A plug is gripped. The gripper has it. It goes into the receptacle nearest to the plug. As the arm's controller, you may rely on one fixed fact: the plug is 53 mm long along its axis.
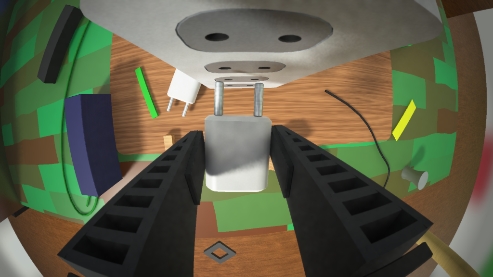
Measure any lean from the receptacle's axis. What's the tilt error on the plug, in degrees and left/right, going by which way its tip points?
3° right

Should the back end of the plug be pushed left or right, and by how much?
Right, 3°

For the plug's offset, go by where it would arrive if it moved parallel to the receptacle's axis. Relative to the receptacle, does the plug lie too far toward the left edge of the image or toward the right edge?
It lies too far toward the left edge.

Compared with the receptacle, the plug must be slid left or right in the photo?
Right

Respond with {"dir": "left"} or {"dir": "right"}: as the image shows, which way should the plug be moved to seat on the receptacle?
{"dir": "right"}
